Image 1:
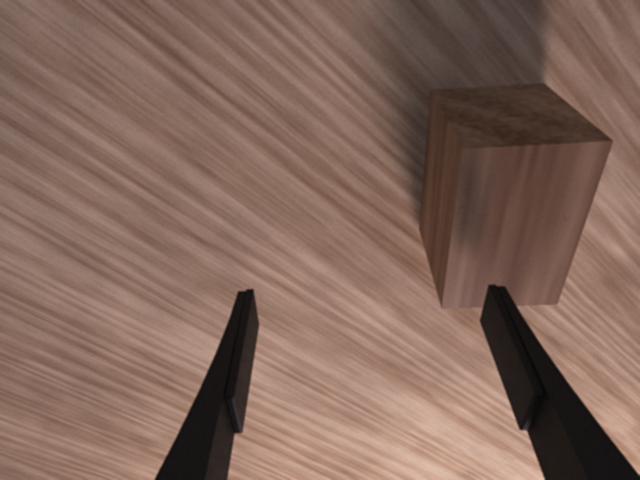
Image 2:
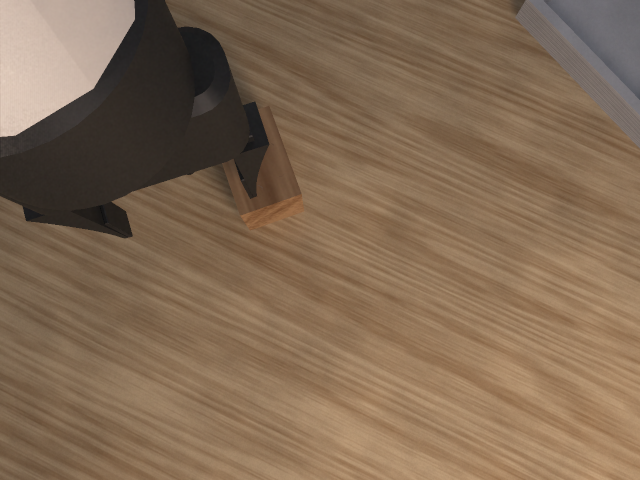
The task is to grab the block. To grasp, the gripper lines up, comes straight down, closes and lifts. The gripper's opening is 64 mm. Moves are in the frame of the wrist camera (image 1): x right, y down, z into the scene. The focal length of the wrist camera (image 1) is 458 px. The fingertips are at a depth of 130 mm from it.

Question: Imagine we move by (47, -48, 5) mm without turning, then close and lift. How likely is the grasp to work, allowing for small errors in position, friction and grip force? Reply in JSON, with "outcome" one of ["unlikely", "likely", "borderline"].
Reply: {"outcome": "likely"}
